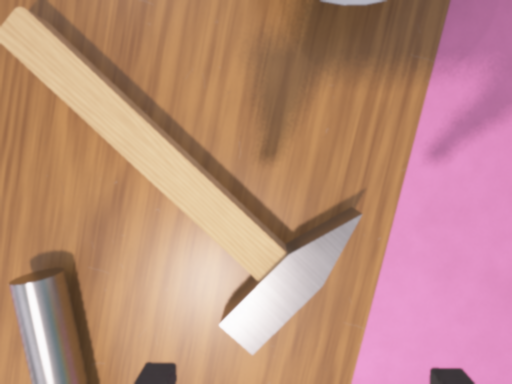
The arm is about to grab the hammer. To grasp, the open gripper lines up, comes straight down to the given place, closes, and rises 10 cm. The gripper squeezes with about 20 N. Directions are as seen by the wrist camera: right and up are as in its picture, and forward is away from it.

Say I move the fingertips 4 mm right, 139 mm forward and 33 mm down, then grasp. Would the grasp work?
No

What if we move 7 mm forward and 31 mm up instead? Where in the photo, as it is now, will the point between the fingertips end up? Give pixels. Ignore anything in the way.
[298, 274]
